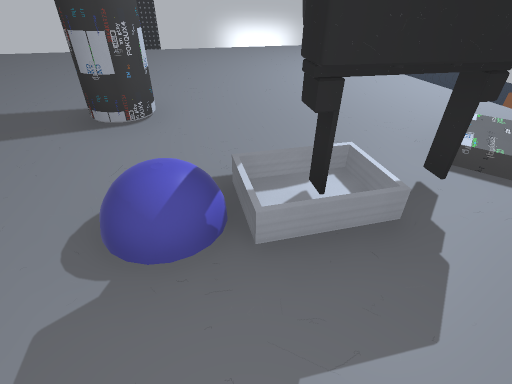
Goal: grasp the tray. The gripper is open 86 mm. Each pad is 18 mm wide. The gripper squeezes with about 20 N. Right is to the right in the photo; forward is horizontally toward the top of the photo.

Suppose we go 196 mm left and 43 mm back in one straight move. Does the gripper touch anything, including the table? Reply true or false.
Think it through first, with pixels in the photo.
Path of the gripper's tip: [377, 180] to [49, 217]
Height above the table: 9 mm to 9 mm
After 45 mm, a finger hits the tray at [250, 185].
Answer: true
